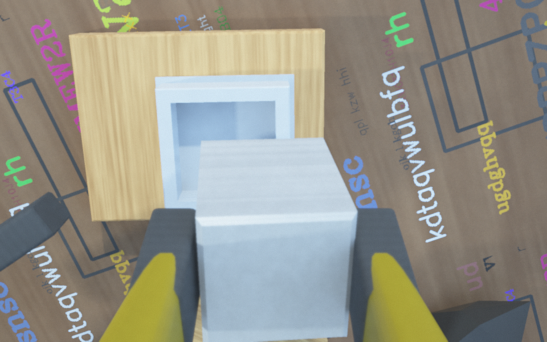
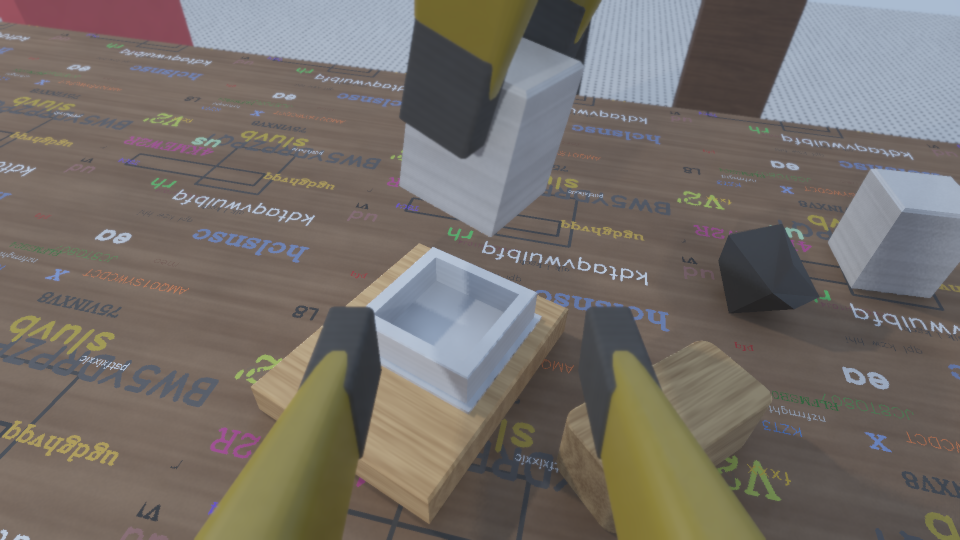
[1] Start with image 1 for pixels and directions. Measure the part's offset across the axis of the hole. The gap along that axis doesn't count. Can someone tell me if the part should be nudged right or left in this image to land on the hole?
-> It should be nudged left.

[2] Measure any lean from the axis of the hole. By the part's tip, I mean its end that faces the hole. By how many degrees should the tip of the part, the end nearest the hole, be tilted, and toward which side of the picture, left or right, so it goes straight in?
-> 5° to the right

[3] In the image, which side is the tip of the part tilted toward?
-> Left

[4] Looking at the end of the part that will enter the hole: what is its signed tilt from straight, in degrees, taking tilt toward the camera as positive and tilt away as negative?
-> 7°

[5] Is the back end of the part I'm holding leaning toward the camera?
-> No.
